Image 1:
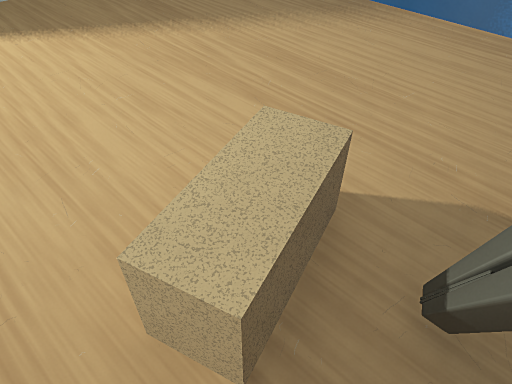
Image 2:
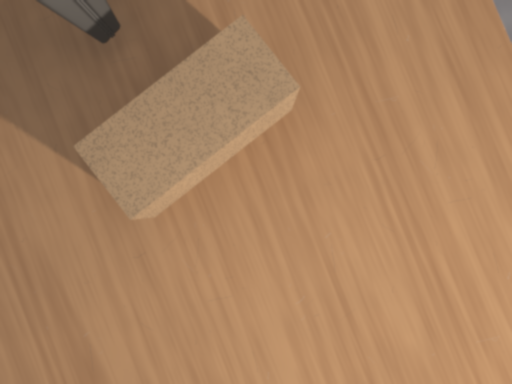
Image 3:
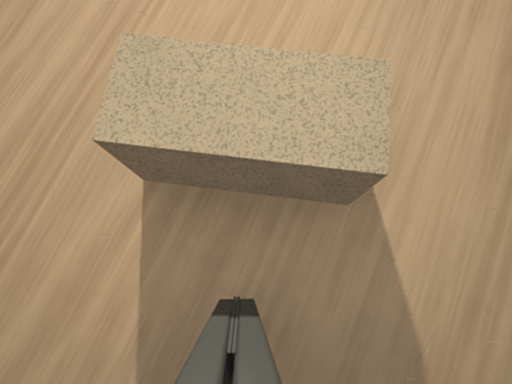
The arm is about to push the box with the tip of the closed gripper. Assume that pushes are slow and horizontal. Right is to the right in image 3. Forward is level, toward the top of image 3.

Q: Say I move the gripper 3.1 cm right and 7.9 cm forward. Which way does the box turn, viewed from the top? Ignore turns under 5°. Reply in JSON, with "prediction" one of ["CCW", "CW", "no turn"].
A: {"prediction": "CCW"}

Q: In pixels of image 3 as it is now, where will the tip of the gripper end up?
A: (304, 136)

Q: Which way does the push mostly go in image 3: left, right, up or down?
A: up

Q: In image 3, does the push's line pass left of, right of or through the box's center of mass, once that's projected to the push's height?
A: Right of it
